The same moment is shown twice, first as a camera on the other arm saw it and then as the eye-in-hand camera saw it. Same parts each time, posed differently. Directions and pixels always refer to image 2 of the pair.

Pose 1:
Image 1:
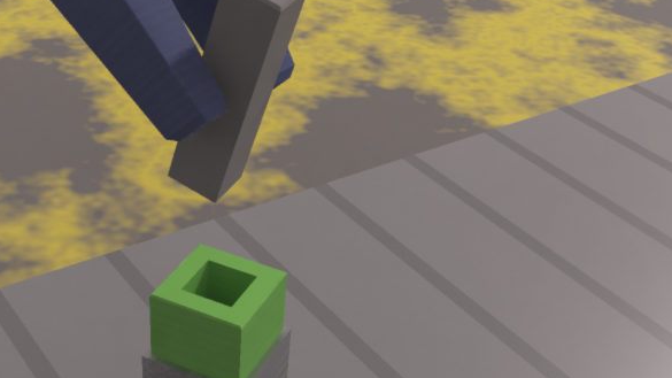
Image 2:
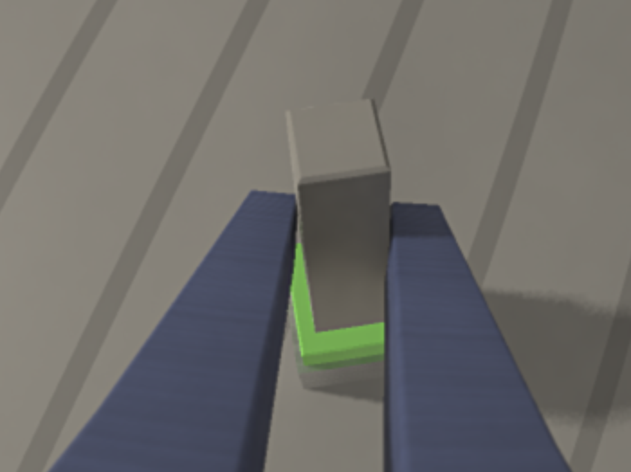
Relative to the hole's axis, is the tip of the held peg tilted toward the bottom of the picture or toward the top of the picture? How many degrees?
down, 15 degrees
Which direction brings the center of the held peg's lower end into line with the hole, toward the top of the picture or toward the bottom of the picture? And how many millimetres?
up, 5.2 mm
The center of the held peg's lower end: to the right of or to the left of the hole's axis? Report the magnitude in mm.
left, 1.2 mm
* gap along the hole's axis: 22.0 mm

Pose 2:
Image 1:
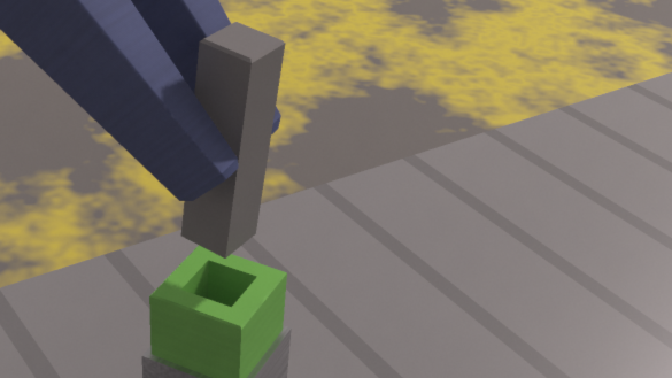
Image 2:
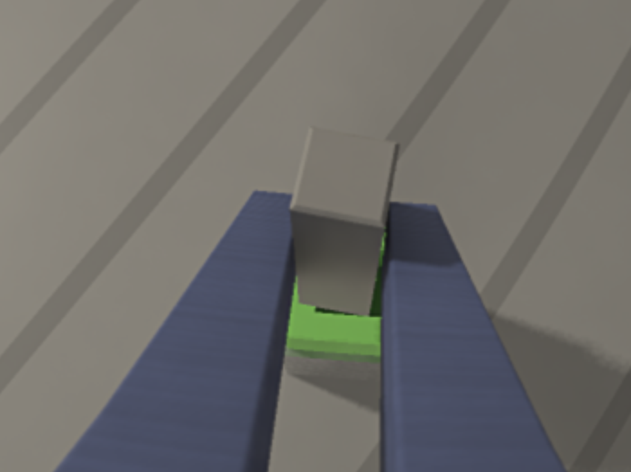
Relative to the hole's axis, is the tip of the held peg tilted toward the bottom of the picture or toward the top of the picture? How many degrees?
down, 5 degrees
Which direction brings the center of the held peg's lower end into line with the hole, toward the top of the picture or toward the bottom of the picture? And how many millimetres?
up, 1.4 mm
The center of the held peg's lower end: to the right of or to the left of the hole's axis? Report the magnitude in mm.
left, 2.1 mm
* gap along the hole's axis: 9.6 mm

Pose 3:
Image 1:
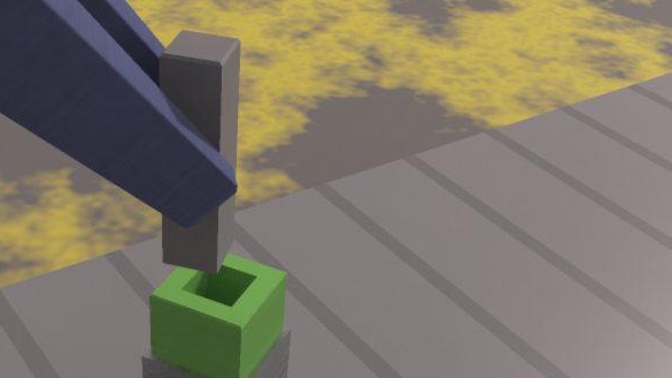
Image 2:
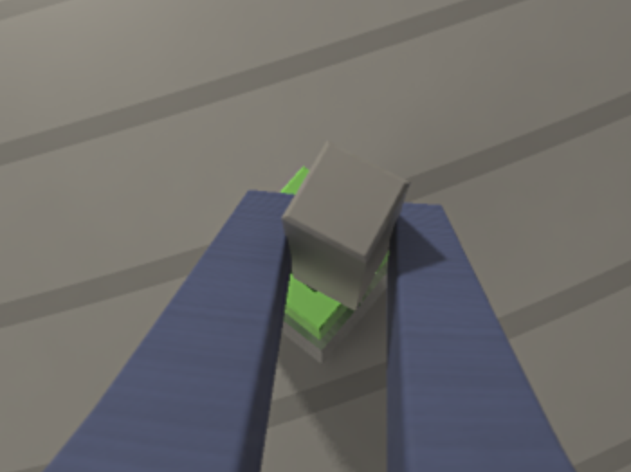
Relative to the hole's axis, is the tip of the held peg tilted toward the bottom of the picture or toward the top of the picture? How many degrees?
0 degrees
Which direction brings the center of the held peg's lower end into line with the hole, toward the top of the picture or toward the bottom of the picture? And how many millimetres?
up, 5.2 mm
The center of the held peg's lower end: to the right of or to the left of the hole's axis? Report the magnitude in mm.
right, 4.9 mm
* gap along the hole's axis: 11.2 mm

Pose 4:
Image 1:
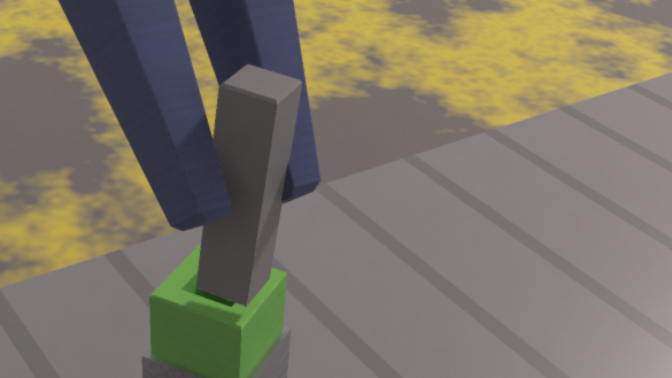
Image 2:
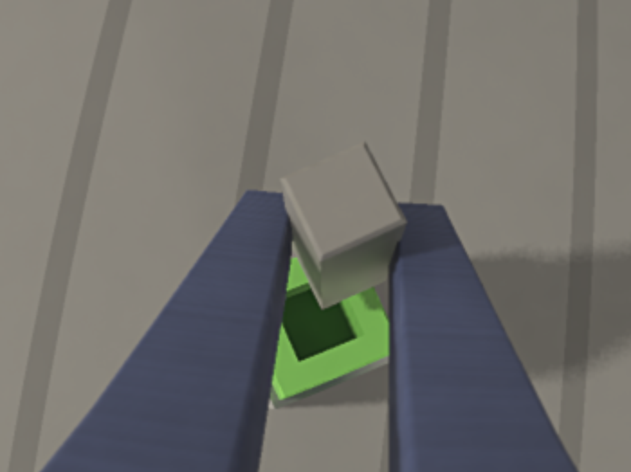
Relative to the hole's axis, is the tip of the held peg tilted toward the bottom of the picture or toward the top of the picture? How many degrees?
down, 2 degrees
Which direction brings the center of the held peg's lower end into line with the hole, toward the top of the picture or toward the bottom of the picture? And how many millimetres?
down, 7.6 mm
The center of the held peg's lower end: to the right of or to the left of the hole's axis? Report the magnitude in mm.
right, 2.7 mm
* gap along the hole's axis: 5.5 mm

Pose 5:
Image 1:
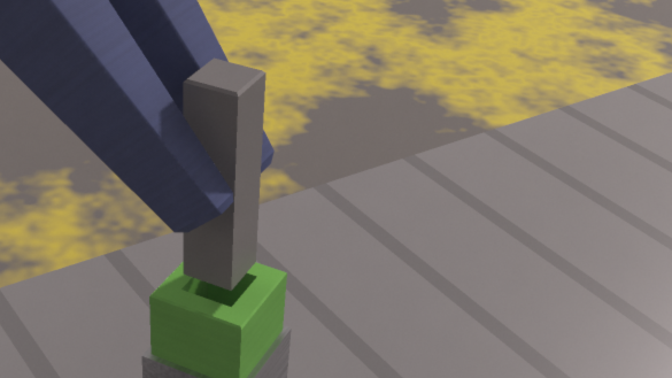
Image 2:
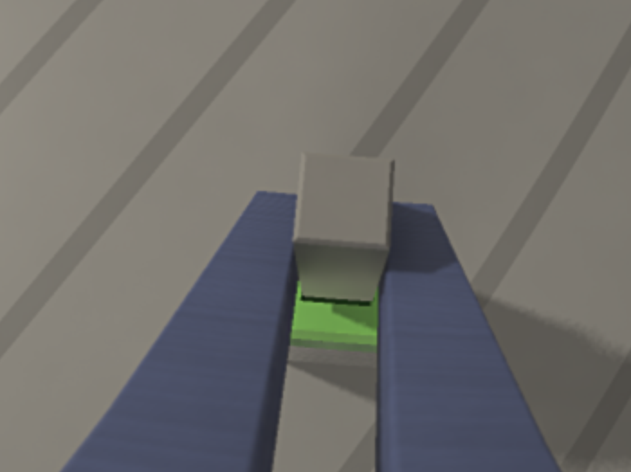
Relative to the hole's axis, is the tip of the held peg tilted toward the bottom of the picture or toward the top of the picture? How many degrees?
0 degrees
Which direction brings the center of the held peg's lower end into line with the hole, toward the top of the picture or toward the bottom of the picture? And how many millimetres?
0.0 mm
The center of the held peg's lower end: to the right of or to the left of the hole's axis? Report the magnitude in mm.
0.0 mm
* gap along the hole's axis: 3.2 mm
